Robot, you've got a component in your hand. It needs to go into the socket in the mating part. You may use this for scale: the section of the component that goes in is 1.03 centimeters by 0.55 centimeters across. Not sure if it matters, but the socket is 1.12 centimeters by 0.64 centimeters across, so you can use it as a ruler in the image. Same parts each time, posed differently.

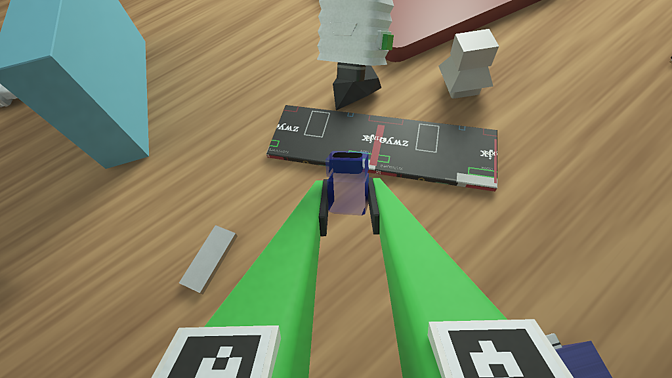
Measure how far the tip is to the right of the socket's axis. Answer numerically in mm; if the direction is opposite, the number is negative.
2

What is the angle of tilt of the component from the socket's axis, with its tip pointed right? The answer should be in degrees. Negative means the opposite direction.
-6.2

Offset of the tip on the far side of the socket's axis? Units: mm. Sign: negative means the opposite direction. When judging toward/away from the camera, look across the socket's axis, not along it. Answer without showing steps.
12

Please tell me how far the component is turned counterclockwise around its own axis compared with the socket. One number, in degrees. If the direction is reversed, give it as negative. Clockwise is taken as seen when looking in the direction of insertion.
-19.7

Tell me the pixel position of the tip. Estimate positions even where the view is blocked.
(350, 79)

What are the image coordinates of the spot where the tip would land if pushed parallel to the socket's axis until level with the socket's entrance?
(352, 145)

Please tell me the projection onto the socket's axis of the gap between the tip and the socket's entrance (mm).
26 mm

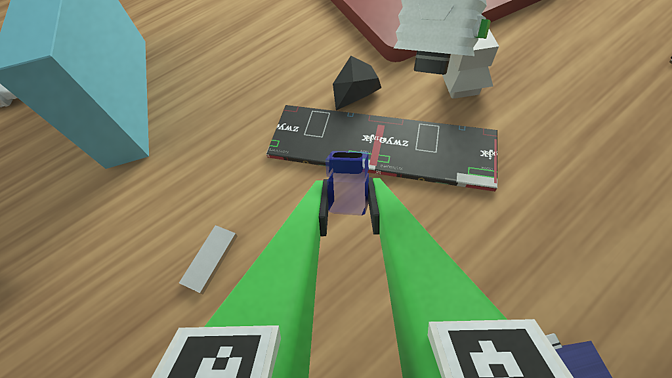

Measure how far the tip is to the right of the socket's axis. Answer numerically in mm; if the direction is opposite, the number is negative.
28

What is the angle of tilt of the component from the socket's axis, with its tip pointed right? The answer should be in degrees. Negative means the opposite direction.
-7.5

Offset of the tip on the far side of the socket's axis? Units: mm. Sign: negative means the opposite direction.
0

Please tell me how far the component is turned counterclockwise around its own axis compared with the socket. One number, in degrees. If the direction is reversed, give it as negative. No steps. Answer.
-17.6

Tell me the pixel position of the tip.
(429, 72)

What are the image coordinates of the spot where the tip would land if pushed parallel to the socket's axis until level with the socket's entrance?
(424, 155)

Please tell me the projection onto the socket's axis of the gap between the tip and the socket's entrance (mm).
29 mm
